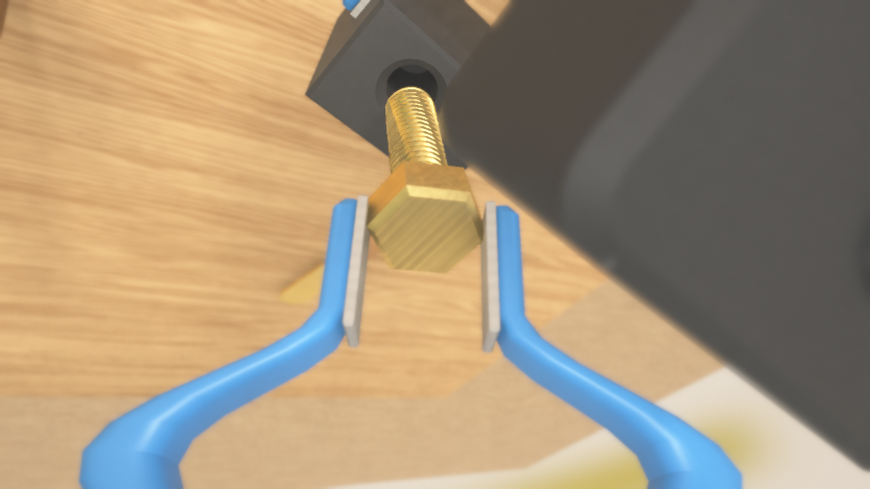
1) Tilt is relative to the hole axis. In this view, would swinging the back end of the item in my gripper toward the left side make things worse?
No
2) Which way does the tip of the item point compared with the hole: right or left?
Left
